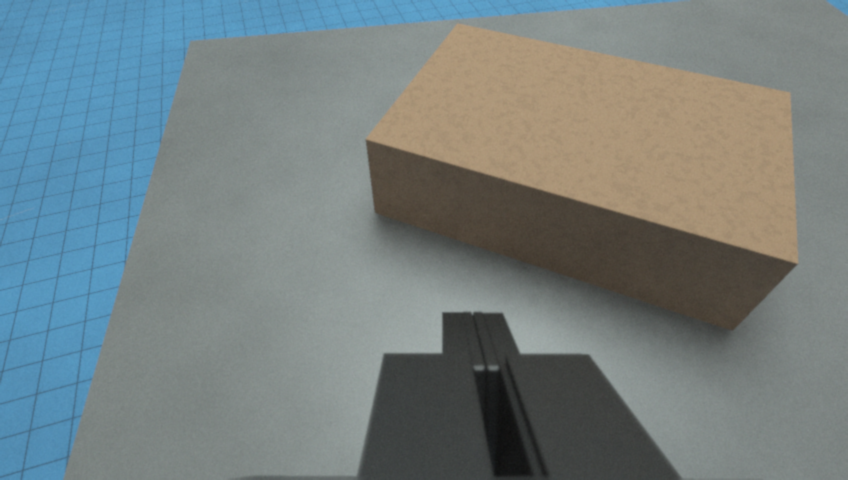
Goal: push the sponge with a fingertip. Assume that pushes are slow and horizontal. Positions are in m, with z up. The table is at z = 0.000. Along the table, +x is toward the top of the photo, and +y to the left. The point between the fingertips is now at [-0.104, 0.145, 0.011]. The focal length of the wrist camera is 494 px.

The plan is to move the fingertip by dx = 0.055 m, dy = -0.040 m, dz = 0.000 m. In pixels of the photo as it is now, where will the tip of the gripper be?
[591, 192]

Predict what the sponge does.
It slides, and turns counterclockwise by about 20° (seen from above).
